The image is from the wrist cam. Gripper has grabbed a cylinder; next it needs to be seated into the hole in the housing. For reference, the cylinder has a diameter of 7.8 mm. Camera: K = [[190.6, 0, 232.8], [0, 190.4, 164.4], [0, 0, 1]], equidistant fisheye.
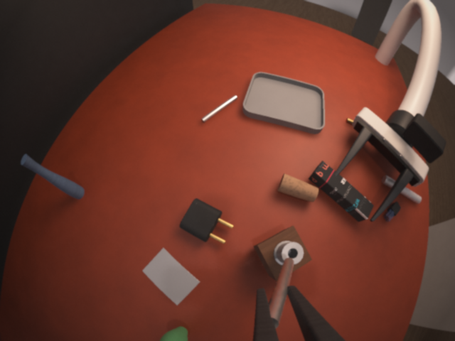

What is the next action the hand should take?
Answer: Swing the cylinder's back end 24° toward the top of the picture and 19° to the far side, pivoting on its tip. Move the cylinder 7.4 mm toward the top of the picture and 6.9 mm to the far side. Then slide it straight in.
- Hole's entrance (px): [292, 253]
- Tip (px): [288, 262]
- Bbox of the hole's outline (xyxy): [287, 248, 297, 258]
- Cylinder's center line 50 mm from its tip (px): [277, 301]
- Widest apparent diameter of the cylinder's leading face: 11 px
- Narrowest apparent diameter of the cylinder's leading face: 9 px
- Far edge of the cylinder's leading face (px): [293, 263]
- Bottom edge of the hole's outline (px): [292, 258]
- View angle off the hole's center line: 17°
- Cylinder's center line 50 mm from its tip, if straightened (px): [316, 266]
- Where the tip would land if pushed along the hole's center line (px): [283, 261]
